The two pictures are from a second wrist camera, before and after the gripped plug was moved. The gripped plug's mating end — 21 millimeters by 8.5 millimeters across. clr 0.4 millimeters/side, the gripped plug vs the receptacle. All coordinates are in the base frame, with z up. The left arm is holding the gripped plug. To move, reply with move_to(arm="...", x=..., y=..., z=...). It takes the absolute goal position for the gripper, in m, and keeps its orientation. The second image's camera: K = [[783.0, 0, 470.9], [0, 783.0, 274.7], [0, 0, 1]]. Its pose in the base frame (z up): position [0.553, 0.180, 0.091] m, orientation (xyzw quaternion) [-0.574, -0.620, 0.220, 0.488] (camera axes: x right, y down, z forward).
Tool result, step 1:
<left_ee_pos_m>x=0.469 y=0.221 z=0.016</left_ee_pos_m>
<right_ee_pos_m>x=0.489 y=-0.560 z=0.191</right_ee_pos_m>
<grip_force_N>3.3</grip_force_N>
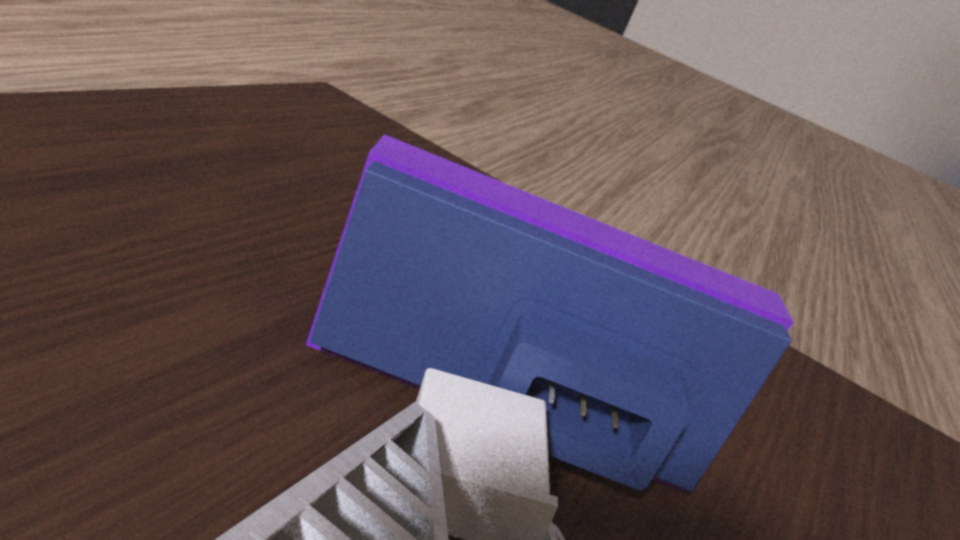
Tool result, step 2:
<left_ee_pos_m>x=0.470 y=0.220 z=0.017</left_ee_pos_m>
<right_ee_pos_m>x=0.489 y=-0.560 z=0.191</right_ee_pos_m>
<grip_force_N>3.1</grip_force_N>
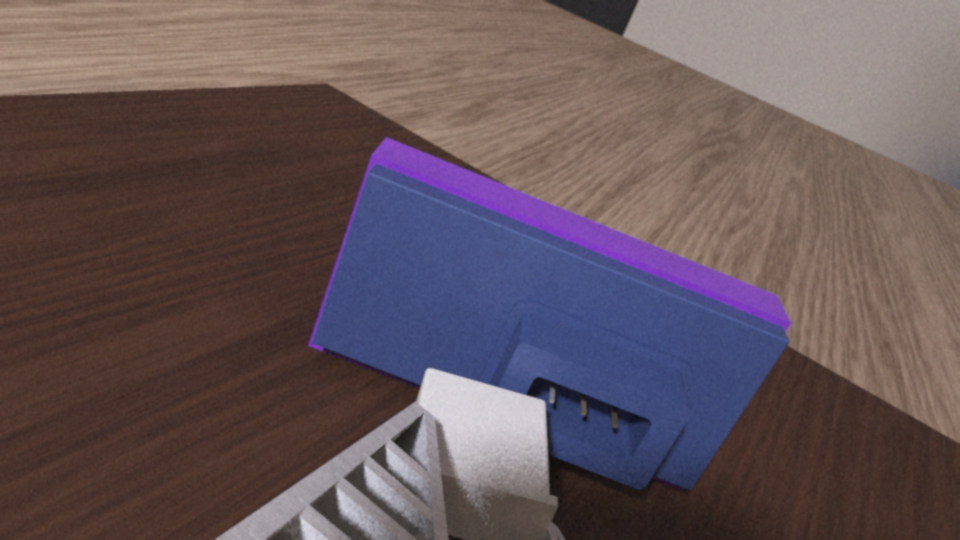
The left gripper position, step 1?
x=0.469 y=0.221 z=0.016
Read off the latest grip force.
3.1 N
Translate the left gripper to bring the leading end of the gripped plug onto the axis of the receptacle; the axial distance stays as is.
move_to(arm="left", x=0.475, y=0.237, z=0.020)
